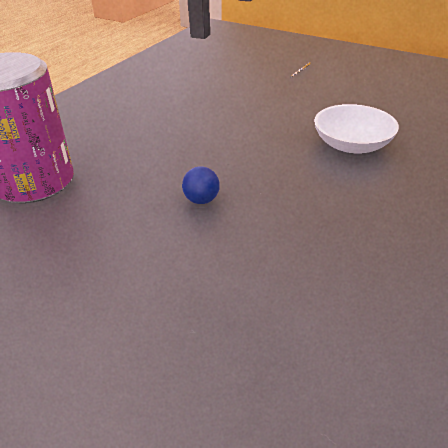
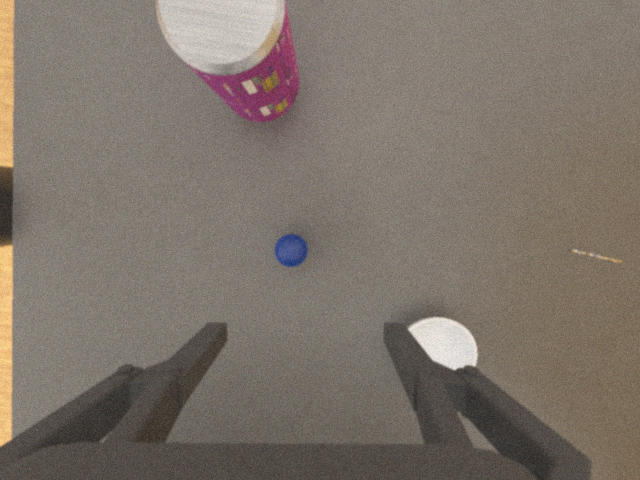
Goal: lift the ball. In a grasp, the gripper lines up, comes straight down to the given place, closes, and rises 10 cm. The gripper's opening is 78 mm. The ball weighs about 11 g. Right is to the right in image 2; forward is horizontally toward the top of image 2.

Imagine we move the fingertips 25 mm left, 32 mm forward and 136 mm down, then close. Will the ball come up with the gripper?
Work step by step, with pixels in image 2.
Open fingertips: [247, 234] and [327, 234]
Their height above the table: 15 mm
Way in: clear.
The fingers overlap it by 14 mm from their tips.
They meet a corner or a slope.
That's too steep for friction to hold.
Answer: No.

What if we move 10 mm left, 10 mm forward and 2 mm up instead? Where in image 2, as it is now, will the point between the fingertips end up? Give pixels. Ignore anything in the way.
[284, 314]

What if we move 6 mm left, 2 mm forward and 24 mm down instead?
[296, 309]

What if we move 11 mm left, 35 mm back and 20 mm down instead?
[289, 372]

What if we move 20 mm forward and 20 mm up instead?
[302, 309]

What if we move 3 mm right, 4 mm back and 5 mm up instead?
[311, 345]

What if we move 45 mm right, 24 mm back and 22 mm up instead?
[407, 407]

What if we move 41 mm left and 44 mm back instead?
[227, 410]

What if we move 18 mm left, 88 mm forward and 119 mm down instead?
[292, 173]
